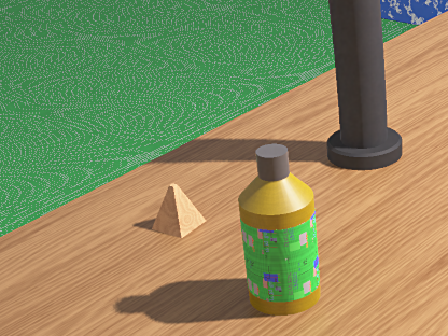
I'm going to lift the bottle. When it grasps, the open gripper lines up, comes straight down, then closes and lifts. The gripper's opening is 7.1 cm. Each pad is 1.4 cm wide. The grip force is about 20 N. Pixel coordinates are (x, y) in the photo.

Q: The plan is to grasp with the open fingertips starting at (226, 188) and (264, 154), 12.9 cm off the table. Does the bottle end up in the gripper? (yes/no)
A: no
